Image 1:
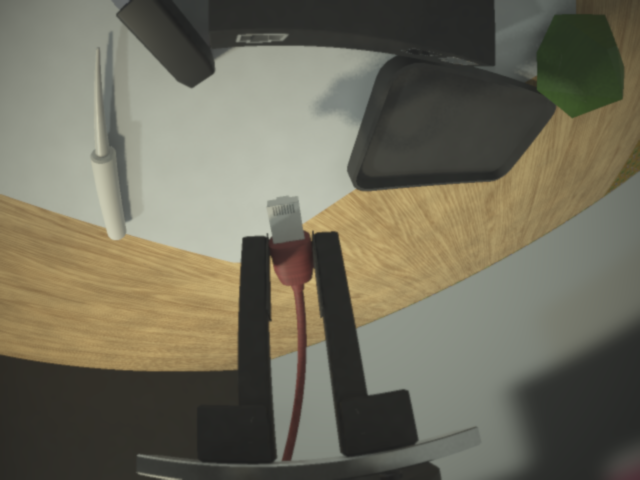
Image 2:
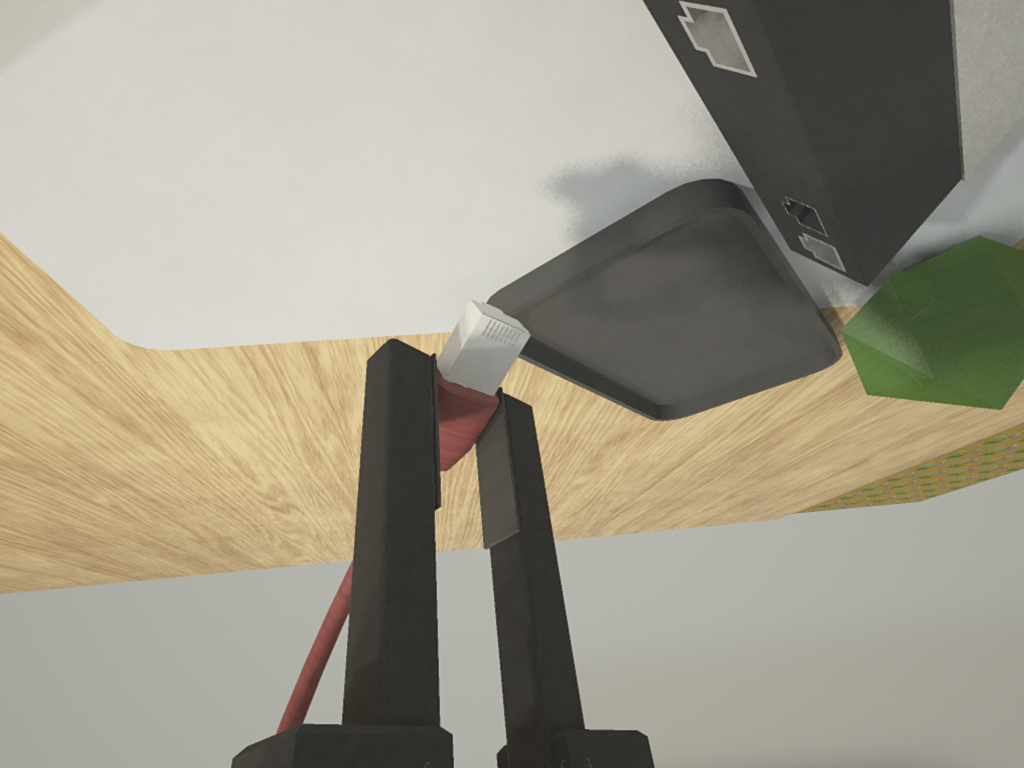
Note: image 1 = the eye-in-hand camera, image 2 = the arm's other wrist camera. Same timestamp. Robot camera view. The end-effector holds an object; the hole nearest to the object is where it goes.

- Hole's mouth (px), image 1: (261, 37)
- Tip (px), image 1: (282, 200)
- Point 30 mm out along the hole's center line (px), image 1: (264, 136)
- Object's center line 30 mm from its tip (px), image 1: (295, 270)
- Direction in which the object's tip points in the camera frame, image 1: [-0.11, -0.88, -0.46]
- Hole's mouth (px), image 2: (719, 39)
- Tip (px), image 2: (501, 316)
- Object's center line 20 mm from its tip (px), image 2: (451, 400)
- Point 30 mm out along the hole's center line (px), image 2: (597, 209)
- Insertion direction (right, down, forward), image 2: [0.58, -0.79, -0.21]
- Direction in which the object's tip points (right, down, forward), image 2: [0.50, -0.82, -0.28]
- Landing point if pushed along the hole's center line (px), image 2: (686, 57)
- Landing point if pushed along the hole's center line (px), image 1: (277, 44)
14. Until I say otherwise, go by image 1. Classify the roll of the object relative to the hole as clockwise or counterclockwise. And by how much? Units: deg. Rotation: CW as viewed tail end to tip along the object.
Counterclockwise, 12°
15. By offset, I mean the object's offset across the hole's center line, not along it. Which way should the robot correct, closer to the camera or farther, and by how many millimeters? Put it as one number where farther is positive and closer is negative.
-11 mm
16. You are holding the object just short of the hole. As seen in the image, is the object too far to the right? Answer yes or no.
Yes
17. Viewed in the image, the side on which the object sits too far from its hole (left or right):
Right
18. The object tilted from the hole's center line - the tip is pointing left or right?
Left
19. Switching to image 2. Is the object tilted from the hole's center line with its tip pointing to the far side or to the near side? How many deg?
Near side, 4°
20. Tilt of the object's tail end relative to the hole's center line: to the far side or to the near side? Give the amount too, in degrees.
Far side, 4°
